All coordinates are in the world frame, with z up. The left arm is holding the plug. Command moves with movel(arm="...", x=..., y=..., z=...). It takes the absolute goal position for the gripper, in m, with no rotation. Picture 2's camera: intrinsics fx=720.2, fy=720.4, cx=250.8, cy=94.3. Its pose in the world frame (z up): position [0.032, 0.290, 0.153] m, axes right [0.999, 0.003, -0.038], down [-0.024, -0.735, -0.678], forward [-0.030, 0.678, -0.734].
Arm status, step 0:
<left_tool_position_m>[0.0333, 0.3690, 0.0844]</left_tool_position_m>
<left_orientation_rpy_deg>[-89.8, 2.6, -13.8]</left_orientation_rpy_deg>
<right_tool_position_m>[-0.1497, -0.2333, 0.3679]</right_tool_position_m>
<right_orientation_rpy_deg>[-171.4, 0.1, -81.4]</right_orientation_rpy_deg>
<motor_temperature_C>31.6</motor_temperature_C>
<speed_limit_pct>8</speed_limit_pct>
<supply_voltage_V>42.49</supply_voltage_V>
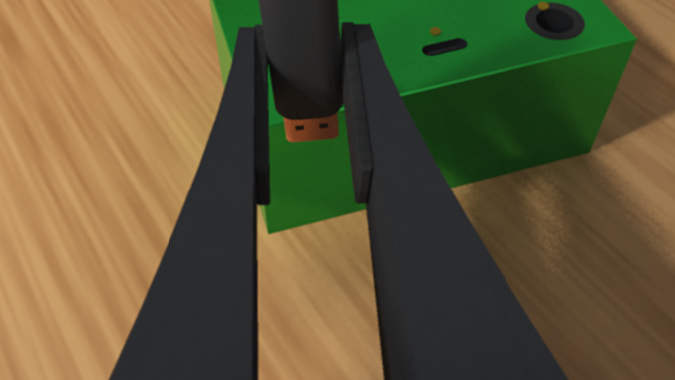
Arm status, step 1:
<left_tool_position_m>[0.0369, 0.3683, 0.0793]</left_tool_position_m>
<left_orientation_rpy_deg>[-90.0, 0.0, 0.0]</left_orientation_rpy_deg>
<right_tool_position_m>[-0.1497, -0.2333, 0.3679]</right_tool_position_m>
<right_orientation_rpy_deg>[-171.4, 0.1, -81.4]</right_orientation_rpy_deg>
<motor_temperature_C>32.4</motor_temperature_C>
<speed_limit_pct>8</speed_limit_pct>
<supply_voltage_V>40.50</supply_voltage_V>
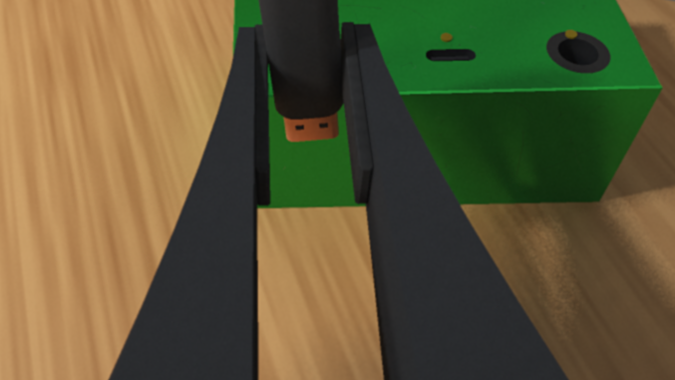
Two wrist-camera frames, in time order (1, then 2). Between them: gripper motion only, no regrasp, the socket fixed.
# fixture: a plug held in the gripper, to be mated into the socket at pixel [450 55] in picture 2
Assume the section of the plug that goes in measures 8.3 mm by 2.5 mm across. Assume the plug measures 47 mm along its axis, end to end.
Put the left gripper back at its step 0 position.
movel(arm="left", x=0.0333, y=0.3690, z=0.0844)
